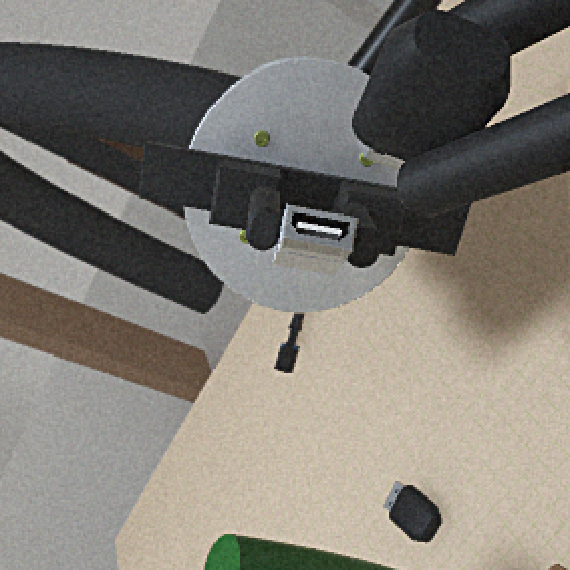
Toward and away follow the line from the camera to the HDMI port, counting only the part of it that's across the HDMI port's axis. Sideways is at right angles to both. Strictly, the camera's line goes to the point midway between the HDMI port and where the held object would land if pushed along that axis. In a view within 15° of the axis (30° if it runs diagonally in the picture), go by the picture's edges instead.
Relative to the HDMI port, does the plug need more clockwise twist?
No.

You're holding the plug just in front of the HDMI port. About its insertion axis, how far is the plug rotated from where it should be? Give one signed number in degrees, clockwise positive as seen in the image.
+11°

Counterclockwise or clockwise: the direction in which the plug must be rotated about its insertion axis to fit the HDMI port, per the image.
counterclockwise

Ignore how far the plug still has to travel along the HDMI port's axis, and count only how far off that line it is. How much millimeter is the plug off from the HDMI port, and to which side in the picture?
6.1 mm to the right
